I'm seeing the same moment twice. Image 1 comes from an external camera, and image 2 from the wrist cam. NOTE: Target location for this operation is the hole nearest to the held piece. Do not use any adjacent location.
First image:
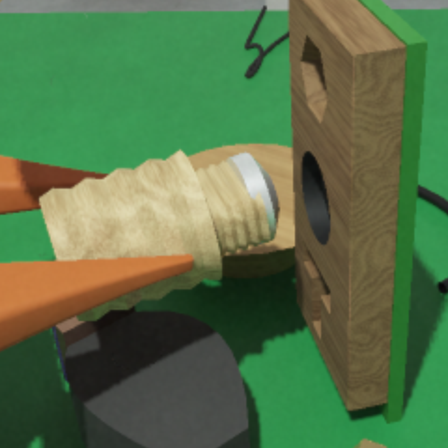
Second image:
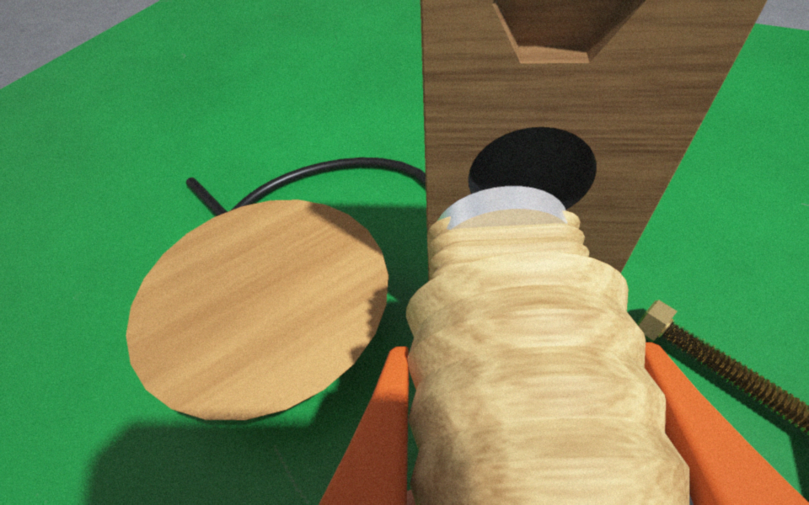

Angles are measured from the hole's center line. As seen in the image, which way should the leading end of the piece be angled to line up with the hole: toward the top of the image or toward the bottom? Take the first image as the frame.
bottom
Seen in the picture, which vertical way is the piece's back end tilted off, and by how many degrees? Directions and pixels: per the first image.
Down, 7.1°
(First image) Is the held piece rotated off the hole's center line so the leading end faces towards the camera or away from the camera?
away
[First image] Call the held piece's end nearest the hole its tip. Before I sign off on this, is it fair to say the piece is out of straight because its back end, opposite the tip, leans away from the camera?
No
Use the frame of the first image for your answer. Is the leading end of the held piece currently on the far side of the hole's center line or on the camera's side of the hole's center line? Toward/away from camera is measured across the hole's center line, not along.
far side
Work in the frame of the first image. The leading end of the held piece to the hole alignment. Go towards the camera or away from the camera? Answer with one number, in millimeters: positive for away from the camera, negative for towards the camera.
-7.4
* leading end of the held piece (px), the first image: (270, 192)
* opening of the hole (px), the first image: (315, 198)
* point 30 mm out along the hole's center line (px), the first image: (221, 215)
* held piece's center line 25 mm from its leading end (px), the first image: (196, 216)
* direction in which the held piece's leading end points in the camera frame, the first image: [0.94, -0.30, 0.17]
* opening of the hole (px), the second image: (530, 178)
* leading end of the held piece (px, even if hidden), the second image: (496, 216)
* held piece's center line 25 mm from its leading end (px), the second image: (513, 315)
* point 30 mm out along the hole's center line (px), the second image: (543, 279)
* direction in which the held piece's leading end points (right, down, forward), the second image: [-0.02, -0.83, 0.56]
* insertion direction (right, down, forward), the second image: [0.09, -0.78, 0.62]
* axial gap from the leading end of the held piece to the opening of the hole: 12.2 mm
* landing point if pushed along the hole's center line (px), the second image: (494, 180)
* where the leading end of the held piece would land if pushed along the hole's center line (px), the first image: (307, 186)
